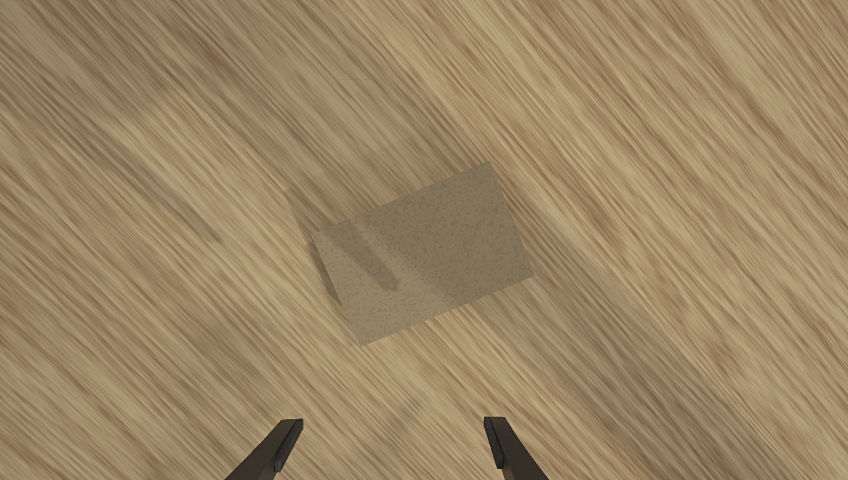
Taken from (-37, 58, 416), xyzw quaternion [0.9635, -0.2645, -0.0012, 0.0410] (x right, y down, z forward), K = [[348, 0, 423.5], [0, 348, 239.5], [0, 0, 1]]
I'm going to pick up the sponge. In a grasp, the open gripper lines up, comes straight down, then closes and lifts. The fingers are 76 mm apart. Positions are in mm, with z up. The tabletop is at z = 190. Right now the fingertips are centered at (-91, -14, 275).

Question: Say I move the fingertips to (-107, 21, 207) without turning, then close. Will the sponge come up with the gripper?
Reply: No

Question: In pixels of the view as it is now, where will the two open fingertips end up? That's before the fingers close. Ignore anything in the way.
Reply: (286, 321) and (411, 320)

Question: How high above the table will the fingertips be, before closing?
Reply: 17 mm
